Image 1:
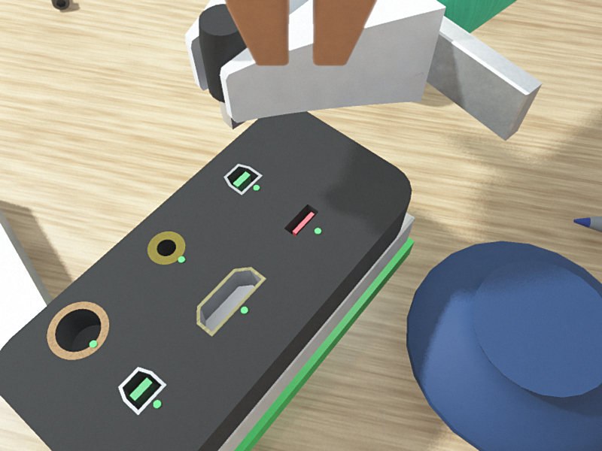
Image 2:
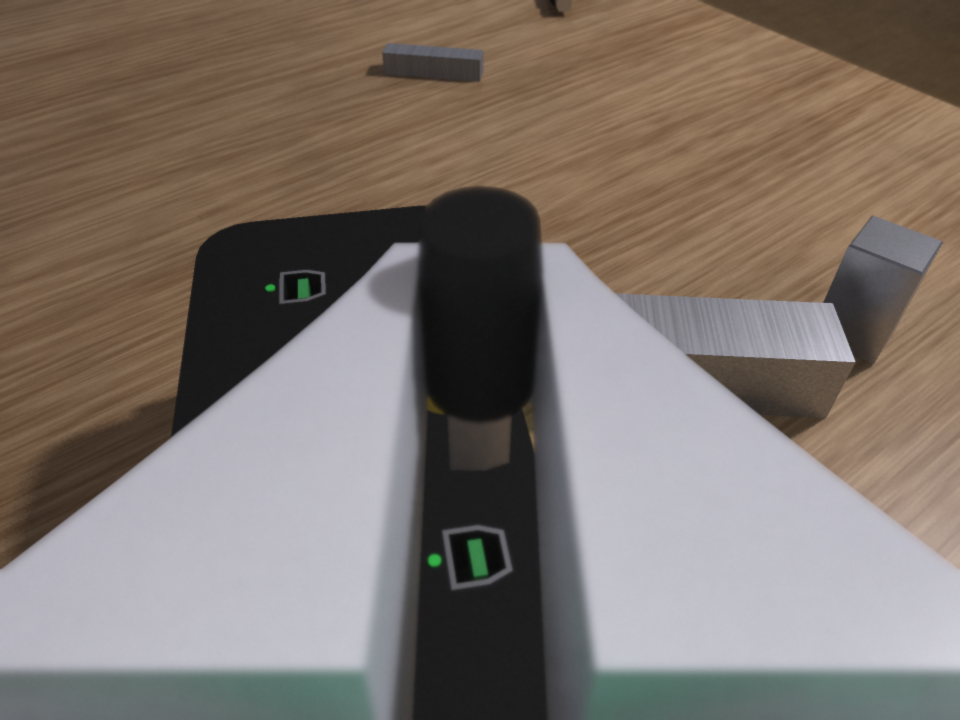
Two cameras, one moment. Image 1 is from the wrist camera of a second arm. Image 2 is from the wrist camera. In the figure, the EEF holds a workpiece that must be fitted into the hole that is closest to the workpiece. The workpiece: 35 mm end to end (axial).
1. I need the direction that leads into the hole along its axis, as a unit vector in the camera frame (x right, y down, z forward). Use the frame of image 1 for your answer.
[-0.01, 0.51, 0.86]
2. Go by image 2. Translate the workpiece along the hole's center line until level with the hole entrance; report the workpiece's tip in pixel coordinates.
(478, 562)
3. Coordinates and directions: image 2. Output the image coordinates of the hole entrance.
(477, 554)
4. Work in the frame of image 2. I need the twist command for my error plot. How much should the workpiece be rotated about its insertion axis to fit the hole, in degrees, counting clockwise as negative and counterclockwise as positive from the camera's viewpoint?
10°
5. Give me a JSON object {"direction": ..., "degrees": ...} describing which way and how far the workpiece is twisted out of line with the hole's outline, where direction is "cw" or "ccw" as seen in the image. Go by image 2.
{"direction": "cw", "degrees": 10}
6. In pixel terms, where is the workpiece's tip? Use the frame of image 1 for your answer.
(236, 116)
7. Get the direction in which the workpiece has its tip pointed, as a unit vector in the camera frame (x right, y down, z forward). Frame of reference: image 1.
[-0.01, 0.50, 0.86]
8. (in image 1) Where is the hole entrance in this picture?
(241, 177)
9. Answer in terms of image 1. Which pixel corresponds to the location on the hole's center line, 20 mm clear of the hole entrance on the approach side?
(236, 140)
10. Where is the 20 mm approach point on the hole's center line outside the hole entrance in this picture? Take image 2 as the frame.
(477, 481)
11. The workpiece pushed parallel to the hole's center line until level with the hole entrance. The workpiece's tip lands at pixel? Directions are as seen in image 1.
(244, 175)
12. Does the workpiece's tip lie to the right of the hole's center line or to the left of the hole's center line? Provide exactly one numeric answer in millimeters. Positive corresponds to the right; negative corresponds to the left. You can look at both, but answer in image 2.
0.2
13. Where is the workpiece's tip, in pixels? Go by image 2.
(479, 445)
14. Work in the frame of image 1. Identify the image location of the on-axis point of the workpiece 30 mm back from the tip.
(224, 35)
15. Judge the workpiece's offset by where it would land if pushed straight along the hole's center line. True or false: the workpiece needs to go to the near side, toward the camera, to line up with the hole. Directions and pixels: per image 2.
False
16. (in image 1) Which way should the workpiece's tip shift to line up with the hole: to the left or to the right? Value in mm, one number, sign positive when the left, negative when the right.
1.0
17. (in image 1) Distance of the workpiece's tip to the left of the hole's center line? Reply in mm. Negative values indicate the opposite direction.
-1.0
